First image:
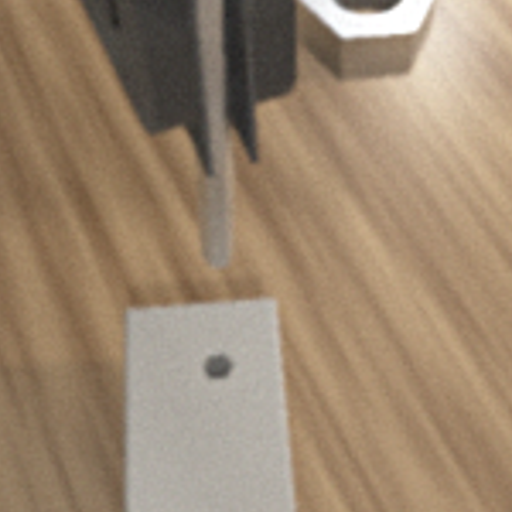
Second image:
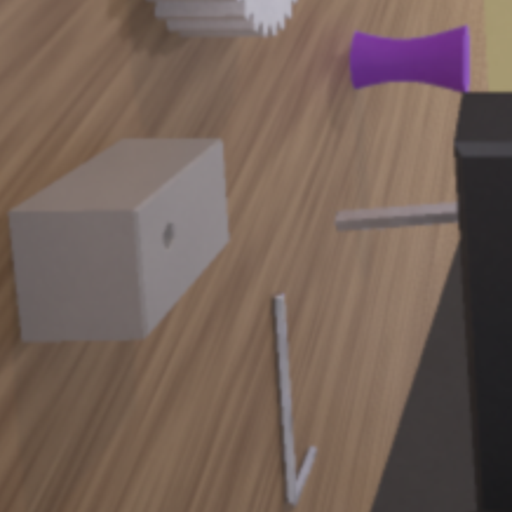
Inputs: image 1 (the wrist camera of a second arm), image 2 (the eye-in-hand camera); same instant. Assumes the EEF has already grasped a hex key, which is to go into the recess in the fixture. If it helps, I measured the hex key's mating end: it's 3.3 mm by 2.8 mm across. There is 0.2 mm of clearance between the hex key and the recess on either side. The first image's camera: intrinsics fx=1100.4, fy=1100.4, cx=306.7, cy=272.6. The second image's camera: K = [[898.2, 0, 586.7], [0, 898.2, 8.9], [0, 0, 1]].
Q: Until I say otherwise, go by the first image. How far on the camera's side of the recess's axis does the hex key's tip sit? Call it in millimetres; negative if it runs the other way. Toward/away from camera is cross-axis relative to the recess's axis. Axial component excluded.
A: 1.0
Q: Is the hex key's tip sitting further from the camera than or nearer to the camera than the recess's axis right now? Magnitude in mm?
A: nearer, 1.0 mm
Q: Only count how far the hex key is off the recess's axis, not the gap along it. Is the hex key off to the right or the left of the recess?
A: It's off to the right.
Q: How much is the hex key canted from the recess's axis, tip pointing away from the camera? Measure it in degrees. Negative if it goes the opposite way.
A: 4
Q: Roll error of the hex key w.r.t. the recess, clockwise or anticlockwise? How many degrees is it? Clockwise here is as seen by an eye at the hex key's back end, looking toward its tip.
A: Unclear from this view: somewhere between 13 degrees clockwise and 20 degrees anticlockwise. A closer look or another angle would help.
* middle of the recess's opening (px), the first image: (216, 365)
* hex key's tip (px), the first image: (218, 256)
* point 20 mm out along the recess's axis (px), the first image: (204, 268)
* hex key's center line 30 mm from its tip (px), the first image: (209, 49)
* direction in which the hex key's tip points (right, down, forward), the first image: [-0.05, 0.50, 0.86]
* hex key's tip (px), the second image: (336, 221)
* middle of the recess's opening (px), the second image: (169, 236)
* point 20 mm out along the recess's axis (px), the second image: (311, 234)
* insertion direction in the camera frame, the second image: [-1.00, 0.00, -0.04]
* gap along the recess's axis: 23.3 mm
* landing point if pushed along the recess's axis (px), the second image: (171, 223)
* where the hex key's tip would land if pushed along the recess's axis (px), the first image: (230, 371)
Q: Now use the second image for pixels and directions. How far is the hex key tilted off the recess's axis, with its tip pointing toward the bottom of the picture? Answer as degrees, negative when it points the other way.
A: 4
